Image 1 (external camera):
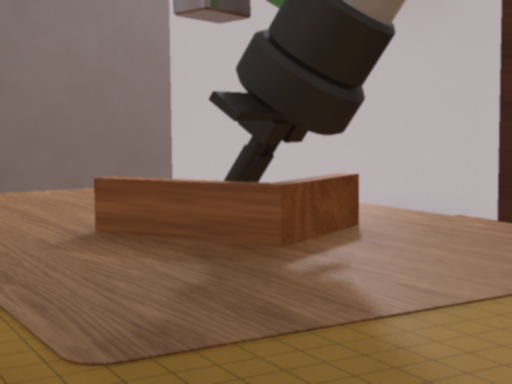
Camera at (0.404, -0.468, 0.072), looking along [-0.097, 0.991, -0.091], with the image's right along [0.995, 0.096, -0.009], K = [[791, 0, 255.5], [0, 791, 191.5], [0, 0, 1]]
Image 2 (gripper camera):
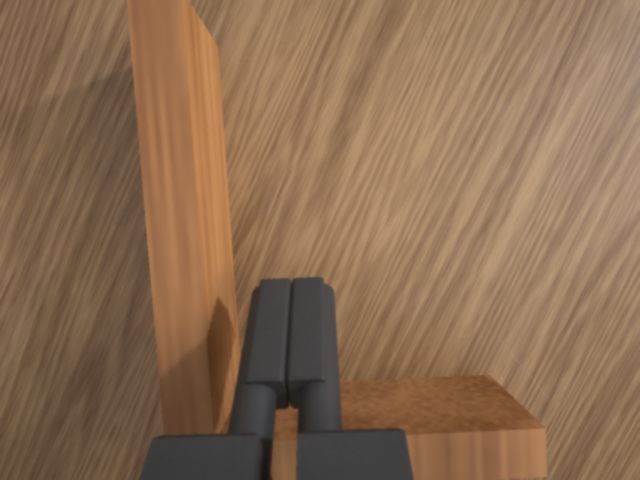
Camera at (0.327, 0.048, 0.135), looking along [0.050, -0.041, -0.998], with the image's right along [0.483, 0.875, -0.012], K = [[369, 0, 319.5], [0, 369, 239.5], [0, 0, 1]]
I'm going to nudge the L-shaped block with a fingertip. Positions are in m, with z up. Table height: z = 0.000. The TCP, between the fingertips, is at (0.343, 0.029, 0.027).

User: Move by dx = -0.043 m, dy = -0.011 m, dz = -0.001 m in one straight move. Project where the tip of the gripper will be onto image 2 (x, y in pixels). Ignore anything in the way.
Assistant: (188, 183)

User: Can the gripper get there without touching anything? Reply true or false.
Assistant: false

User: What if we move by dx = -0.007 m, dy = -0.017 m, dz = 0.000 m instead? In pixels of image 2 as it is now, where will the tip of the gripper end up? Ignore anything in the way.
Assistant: (230, 299)
